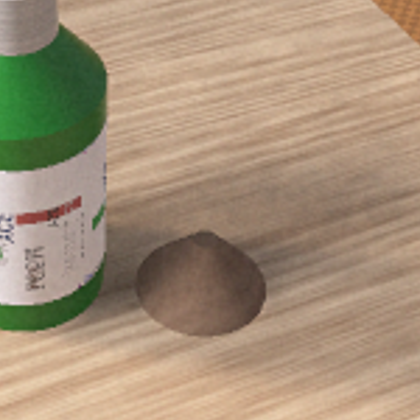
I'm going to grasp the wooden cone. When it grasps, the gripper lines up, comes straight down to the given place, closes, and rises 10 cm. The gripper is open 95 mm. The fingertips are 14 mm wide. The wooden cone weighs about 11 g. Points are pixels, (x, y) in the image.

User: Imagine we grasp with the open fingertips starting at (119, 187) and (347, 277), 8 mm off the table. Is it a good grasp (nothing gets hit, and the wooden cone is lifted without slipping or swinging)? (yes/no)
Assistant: no
